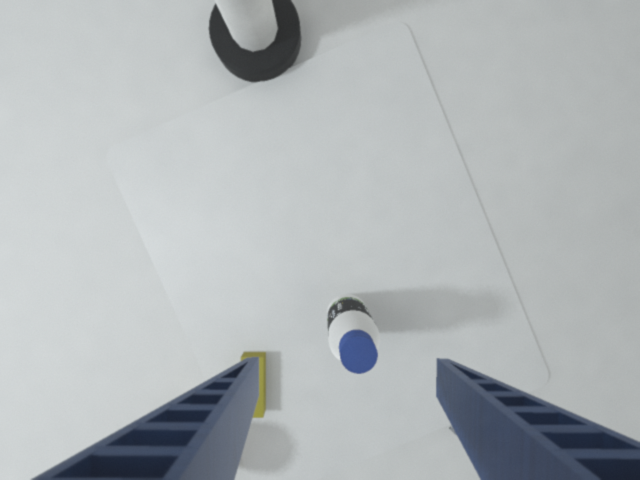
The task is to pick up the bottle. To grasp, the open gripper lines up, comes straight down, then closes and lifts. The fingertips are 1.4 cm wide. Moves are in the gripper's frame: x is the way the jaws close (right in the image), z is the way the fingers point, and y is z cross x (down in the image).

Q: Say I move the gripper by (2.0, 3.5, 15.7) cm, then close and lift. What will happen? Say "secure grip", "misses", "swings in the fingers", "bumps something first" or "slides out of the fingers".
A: secure grip

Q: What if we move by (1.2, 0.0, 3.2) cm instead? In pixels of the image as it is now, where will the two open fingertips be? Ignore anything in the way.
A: (298, 345) and (440, 346)

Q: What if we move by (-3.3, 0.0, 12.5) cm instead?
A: (241, 300) and (332, 301)
